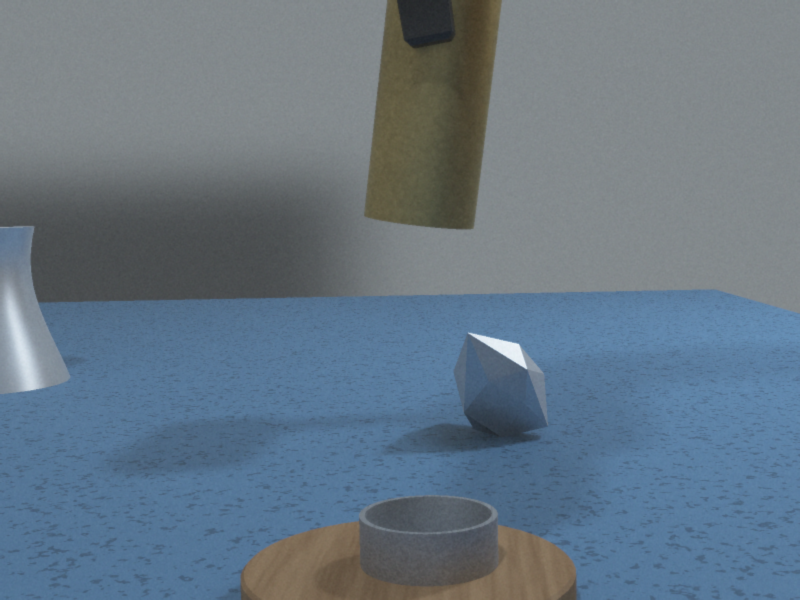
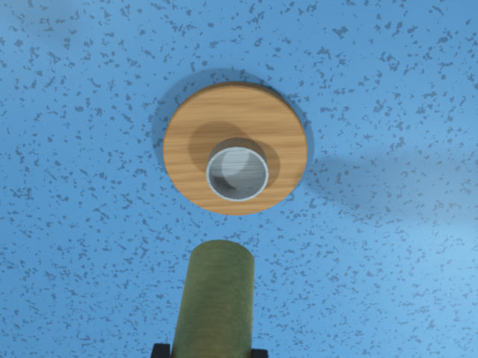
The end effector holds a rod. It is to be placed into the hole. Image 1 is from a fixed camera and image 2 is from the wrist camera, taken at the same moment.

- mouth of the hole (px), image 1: x=428, y=513
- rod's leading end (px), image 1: x=418, y=221
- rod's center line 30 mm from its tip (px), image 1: x=436, y=69
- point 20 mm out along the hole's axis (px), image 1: x=426, y=418
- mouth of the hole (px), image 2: x=237, y=175
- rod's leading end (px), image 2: x=222, y=262
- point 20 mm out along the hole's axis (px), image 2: x=236, y=198
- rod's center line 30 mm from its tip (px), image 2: x=212, y=343
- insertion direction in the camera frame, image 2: [0.01, -0.50, 0.87]
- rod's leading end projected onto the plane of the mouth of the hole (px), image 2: x=228, y=174
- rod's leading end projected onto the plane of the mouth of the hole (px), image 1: x=424, y=519
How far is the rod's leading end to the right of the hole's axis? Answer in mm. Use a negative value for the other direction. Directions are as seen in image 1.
-0.7
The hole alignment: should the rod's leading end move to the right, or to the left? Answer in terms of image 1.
right
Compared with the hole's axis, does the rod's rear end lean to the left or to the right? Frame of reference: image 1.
right
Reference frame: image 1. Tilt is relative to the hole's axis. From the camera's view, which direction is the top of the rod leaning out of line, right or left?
Right
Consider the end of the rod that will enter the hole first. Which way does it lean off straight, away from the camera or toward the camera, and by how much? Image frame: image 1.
Away from the camera, 3°
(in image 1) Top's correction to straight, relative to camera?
3° away from the camera.
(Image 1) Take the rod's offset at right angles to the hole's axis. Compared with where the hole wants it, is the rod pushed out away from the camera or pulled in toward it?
Pulled in
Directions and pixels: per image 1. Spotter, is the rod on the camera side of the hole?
Yes
